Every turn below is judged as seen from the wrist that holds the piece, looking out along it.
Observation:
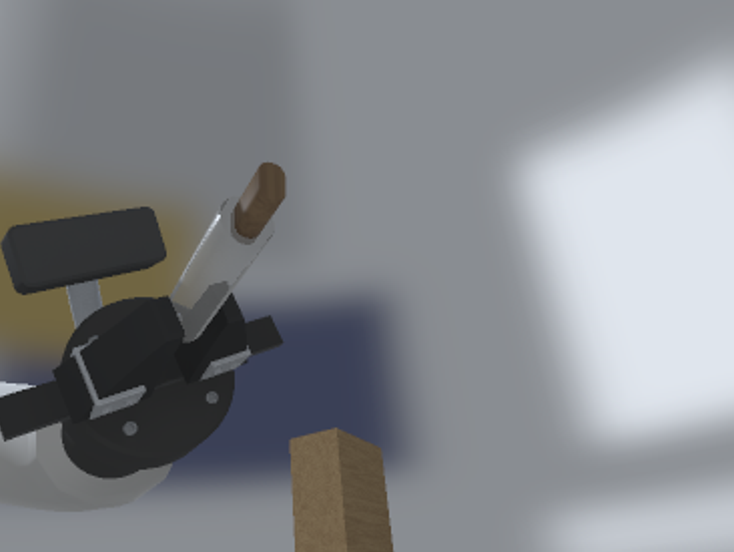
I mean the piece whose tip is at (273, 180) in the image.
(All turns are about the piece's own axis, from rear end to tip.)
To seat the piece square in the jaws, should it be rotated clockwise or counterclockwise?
Clockwise
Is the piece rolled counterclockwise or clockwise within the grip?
Counterclockwise
